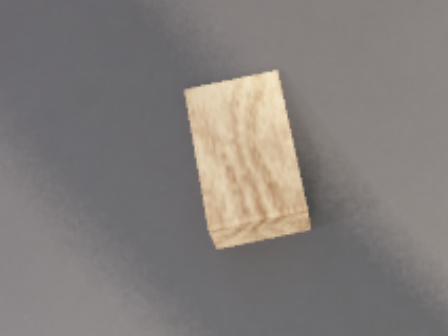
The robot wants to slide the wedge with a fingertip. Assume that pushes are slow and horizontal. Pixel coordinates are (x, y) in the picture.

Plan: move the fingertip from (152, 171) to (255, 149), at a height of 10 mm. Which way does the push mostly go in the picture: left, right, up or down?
right

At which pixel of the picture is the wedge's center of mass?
(249, 174)

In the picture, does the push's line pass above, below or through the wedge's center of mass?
Above it

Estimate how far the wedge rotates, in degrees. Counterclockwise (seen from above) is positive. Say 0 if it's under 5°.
-26
